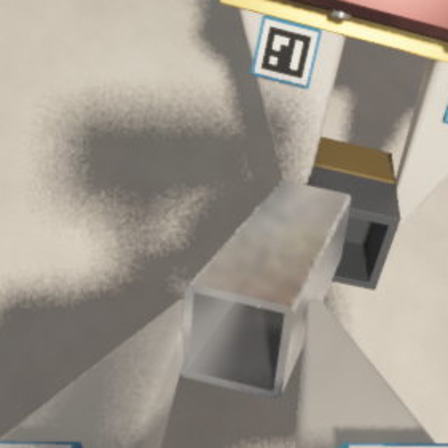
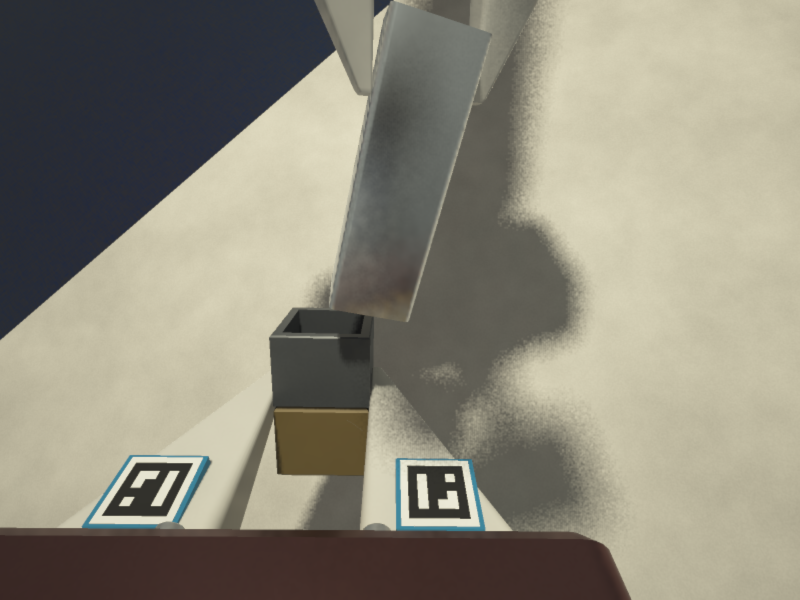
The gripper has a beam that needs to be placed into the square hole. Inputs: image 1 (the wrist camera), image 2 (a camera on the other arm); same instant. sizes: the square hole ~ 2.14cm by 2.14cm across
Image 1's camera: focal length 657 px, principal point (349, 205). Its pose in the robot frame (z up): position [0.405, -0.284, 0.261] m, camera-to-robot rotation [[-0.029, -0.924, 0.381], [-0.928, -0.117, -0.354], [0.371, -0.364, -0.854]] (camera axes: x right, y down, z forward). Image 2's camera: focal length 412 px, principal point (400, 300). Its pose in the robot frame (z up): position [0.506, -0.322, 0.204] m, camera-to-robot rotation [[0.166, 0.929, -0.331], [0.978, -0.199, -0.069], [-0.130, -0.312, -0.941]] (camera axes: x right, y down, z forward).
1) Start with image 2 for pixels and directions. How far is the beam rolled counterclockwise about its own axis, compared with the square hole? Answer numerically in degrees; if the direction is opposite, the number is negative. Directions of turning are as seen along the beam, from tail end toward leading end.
6
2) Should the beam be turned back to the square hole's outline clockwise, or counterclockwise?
clockwise
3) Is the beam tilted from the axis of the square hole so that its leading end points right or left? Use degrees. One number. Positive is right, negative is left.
-11
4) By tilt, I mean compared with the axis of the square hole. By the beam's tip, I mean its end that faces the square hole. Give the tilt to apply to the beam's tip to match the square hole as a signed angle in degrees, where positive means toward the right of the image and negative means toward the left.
+11°
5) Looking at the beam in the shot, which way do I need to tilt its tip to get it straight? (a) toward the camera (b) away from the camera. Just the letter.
a
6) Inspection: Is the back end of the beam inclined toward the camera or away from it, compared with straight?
The back end is inclined 9° toward the camera.
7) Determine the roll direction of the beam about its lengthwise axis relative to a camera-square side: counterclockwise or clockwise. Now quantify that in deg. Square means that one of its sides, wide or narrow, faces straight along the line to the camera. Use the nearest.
counterclockwise, 8 degrees
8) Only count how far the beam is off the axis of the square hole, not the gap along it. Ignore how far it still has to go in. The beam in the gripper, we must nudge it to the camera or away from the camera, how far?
Away from the camera, 14.2 mm.
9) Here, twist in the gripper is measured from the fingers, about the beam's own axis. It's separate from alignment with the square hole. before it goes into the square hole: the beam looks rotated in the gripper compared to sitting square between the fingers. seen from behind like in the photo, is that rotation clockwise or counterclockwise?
clockwise
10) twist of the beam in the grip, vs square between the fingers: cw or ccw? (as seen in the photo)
cw
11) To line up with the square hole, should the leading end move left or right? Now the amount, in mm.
left, 11.4 mm
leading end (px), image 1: (310, 221)
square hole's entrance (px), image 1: (343, 247)
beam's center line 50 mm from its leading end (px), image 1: (254, 310)
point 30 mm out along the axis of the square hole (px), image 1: (343, 313)
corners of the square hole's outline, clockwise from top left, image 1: (317, 209), (388, 225), (369, 282), (300, 268)
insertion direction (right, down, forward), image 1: [0.00, -0.51, 0.86]
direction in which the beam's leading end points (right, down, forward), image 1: [0.17, -0.33, 0.93]
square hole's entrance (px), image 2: (327, 320)
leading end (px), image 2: (368, 298)
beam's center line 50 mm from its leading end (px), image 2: (418, 92)
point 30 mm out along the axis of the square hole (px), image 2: (325, 218)
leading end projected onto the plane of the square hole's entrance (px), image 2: (367, 337)
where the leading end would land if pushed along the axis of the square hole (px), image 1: (311, 201)
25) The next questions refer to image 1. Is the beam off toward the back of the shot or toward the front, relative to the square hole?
Toward the front
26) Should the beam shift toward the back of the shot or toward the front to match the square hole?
Toward the back
